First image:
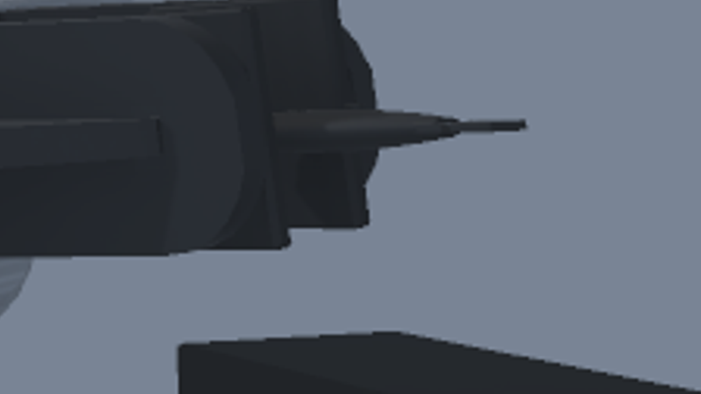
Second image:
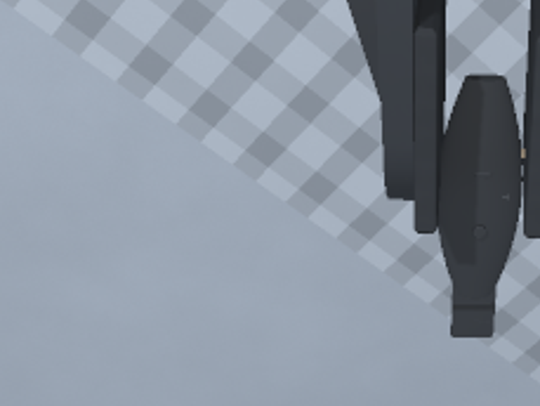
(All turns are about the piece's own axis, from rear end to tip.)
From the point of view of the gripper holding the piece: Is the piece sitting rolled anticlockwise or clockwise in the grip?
anticlockwise
